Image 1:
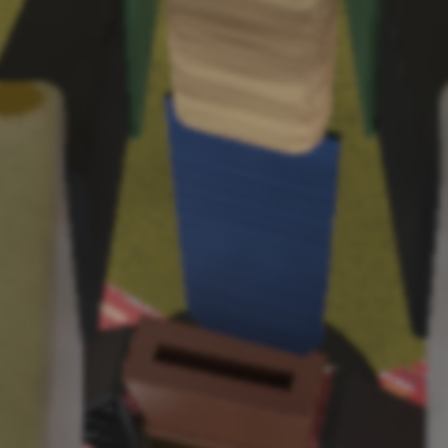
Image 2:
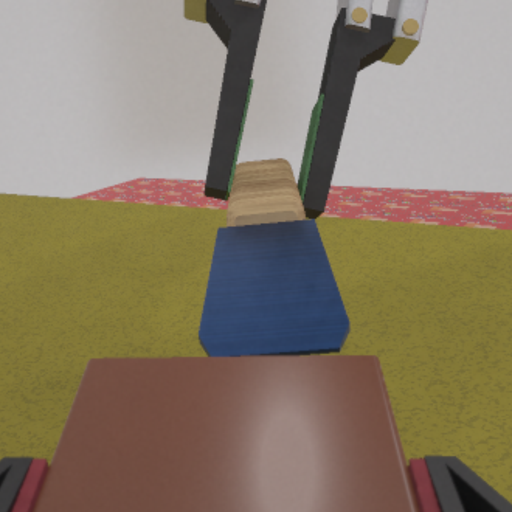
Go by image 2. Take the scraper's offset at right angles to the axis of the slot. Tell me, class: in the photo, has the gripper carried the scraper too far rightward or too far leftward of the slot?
It has carried it too far rightward.
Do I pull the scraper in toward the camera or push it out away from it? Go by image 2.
Pull it in toward the camera, 2.7 mm.
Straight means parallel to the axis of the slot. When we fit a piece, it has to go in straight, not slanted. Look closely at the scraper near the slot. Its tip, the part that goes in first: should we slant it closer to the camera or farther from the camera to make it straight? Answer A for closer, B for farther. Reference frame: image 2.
B
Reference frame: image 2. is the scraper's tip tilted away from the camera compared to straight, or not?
no
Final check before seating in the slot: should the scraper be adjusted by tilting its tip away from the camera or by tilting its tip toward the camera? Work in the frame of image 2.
It should be adjusted by tilting its tip 10° away from the camera.
